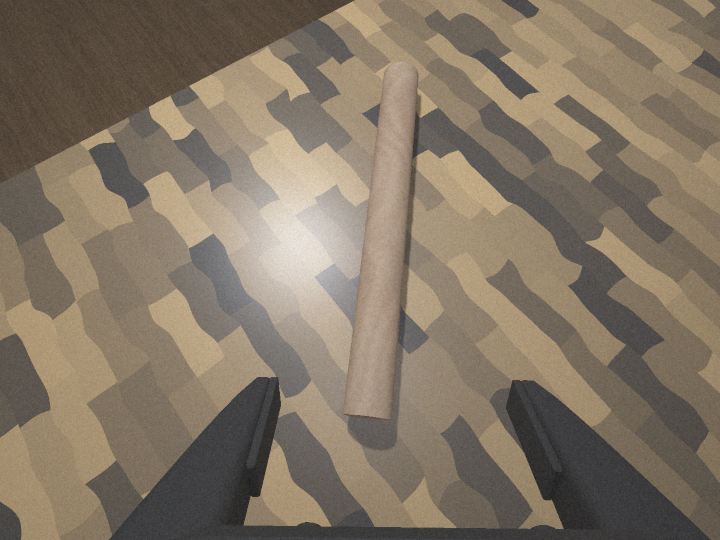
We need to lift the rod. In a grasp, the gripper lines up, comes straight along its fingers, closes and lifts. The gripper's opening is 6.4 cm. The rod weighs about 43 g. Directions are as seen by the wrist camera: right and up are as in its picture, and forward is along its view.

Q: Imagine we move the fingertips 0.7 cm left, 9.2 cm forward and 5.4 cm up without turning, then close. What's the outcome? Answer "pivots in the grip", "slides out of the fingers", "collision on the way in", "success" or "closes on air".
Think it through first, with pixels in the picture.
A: Open fingertips: (301, 230) and (428, 231)
Their height above the table: 1.6 cm
Way in: clear.
The fingers overlap it by 1.5 cm from their tips.
Width at the pads: 2.1 cm
Once gripped, the pads press on it about 15° from head-on.
Weight: about 43 g
Center of mass: (387, 217)
The pads can hold that.
Answer: success

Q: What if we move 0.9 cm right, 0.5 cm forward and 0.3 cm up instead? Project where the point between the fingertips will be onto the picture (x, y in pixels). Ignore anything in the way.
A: (425, 377)

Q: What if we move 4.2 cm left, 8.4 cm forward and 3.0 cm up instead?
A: (292, 279)

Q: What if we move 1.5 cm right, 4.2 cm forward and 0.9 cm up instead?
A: (423, 336)

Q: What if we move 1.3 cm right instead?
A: (441, 391)
